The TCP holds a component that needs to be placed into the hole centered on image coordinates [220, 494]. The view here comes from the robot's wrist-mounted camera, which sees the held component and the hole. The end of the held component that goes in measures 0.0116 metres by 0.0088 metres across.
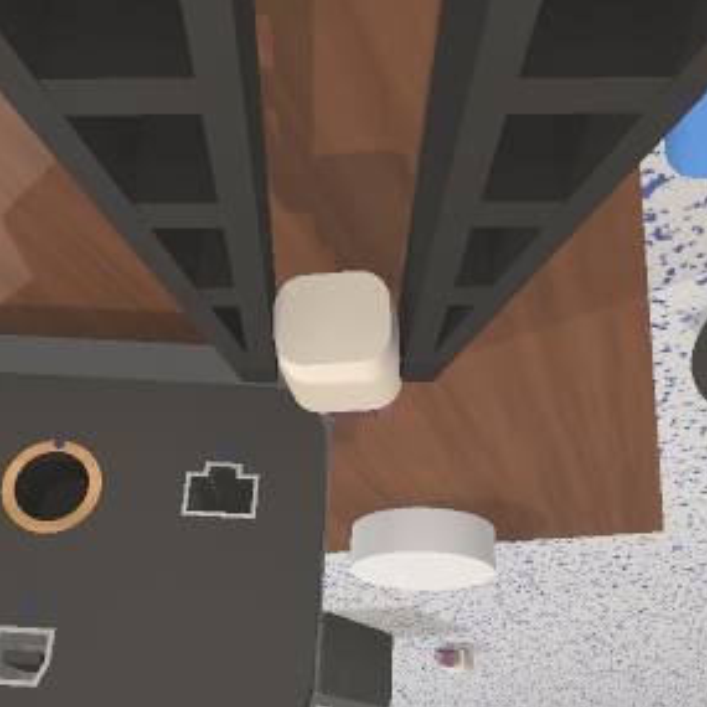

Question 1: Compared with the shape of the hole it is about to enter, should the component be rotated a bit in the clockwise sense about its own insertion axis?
Yes
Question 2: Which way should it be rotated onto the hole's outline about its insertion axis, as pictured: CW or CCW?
CW
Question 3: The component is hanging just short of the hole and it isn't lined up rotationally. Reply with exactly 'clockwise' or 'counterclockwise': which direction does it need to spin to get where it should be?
clockwise
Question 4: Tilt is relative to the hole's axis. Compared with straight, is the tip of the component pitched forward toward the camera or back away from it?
The tip is pitched back away from the camera.
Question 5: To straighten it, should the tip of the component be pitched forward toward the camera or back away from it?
The tip should be pitched forward toward the camera.
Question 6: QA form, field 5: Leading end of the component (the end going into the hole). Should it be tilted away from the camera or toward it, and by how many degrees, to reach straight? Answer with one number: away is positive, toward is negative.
-7°
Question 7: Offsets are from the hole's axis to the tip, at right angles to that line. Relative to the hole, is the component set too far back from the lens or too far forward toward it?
Too far back from the lens, 9.4 mm.
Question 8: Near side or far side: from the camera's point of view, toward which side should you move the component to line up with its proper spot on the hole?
Near side
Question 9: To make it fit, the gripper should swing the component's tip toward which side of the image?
Left
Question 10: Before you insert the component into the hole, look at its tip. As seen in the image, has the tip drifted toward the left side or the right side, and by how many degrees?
The right side, 9 degrees
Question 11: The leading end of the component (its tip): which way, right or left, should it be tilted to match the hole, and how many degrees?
Left, 9°
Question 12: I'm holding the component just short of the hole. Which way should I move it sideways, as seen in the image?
Left.
